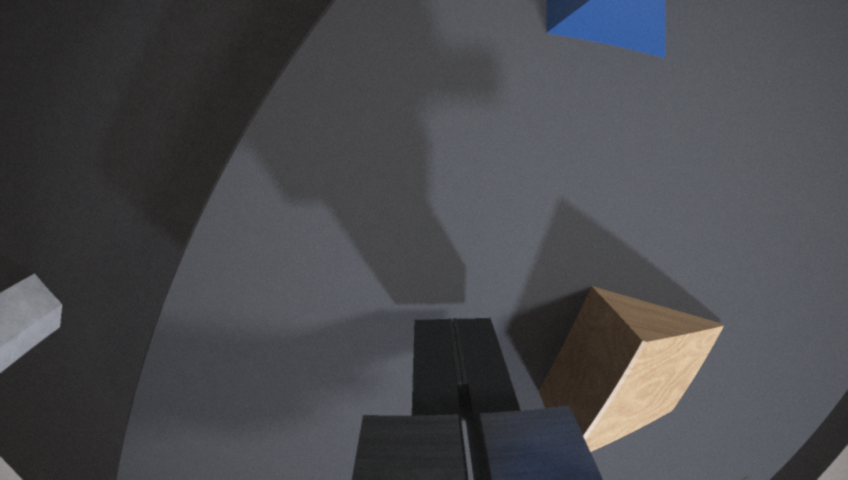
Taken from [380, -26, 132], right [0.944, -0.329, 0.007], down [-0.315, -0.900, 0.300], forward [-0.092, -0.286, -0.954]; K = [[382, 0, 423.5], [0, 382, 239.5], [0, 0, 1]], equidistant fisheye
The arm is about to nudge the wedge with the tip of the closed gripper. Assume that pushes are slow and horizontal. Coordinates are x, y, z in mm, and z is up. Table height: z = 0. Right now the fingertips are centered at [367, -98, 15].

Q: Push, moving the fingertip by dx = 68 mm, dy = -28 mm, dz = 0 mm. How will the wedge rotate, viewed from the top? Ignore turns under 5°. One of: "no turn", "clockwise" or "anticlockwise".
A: clockwise

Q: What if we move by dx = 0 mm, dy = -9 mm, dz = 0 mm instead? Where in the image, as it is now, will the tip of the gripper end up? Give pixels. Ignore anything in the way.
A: [459, 354]

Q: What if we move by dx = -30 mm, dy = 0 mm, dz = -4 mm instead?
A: [376, 352]

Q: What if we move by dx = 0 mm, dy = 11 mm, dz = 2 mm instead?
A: [443, 313]
